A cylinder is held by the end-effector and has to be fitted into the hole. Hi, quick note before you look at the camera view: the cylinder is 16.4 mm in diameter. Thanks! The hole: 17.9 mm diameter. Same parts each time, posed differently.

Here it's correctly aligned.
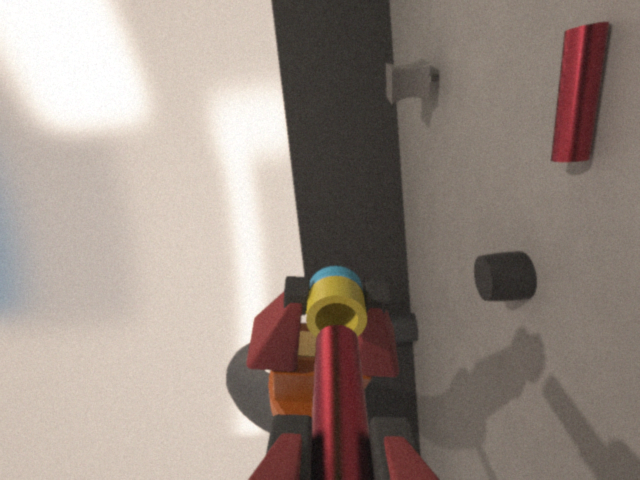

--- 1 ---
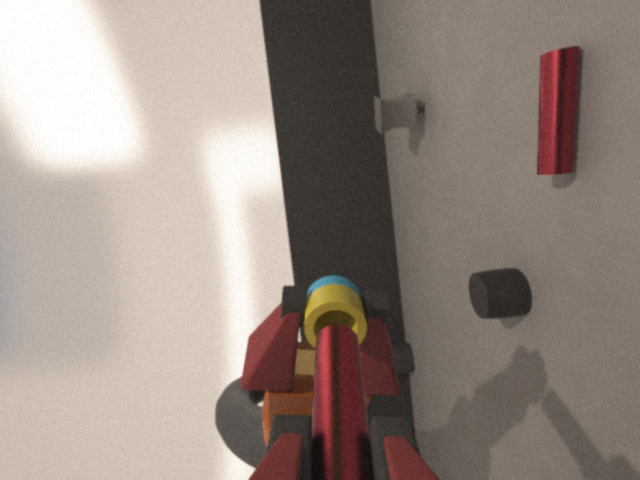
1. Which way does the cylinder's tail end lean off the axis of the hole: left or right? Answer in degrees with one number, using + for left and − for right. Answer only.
2
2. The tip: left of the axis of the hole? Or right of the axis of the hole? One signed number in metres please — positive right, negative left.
0.0002
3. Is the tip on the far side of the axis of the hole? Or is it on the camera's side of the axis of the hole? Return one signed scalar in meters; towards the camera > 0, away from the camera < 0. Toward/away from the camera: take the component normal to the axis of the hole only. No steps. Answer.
0.0001
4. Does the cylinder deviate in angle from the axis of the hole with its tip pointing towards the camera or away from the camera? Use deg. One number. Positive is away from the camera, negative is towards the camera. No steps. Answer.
-6
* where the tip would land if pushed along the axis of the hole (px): (335, 328)

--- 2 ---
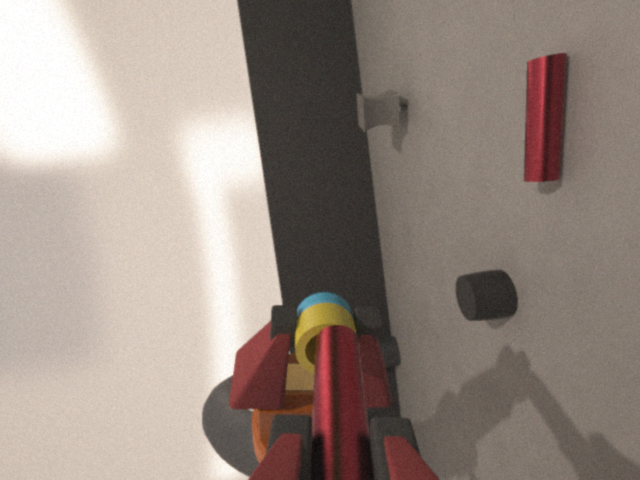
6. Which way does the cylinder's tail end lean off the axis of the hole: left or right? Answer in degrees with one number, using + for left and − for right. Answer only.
5
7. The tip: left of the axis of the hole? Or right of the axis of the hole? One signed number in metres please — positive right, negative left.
0.0041
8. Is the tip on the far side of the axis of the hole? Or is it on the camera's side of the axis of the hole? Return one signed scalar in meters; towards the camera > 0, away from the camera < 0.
0.0050
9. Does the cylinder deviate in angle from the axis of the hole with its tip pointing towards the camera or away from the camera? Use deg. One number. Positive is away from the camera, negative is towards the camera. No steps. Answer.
-4
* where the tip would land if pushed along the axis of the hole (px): (336, 338)
